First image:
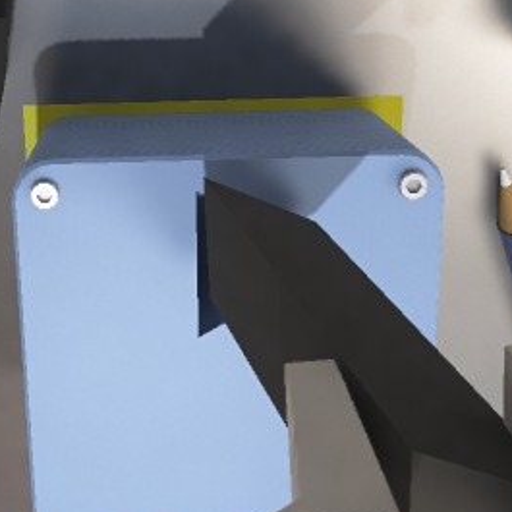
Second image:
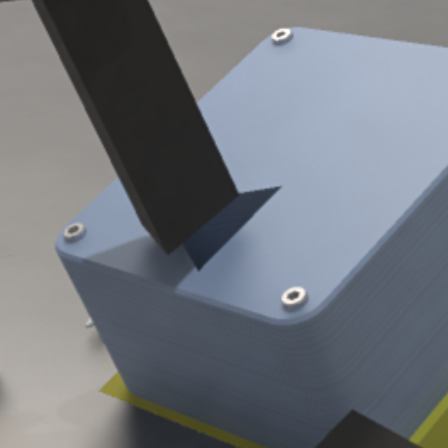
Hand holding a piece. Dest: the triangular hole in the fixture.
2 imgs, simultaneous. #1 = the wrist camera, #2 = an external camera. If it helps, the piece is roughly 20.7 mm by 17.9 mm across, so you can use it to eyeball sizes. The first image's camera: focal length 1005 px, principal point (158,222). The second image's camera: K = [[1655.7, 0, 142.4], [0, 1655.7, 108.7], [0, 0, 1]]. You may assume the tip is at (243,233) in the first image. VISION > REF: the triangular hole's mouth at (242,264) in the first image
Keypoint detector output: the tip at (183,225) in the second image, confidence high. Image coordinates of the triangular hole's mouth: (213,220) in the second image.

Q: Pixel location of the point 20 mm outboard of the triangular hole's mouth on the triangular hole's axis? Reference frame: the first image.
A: (254,310)

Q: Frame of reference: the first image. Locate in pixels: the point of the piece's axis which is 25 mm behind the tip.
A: (299,306)

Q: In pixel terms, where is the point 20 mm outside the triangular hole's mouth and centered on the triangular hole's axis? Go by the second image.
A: (175,136)

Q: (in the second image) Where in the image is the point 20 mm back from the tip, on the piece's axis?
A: (137,131)

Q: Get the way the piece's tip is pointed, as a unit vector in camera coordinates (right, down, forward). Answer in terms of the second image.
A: [0.42, 0.87, 0.27]

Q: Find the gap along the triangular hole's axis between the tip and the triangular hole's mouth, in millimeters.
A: 4.4 mm

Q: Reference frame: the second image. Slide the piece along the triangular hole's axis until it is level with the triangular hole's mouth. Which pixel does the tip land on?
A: (191,243)

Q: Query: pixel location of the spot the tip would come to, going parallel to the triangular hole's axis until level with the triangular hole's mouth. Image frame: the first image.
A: (241,225)

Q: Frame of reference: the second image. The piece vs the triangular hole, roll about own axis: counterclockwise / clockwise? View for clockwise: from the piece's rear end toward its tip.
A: counterclockwise

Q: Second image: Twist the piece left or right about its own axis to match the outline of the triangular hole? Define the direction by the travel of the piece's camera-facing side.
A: left

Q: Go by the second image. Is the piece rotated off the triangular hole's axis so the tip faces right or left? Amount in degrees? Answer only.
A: right, 1°

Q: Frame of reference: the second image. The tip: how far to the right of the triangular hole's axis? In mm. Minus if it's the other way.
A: -5.5

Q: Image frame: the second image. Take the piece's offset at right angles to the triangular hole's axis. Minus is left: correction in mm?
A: 5.5 mm

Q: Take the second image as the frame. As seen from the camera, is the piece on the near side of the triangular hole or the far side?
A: near

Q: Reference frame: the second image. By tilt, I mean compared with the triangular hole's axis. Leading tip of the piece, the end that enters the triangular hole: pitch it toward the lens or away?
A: Away
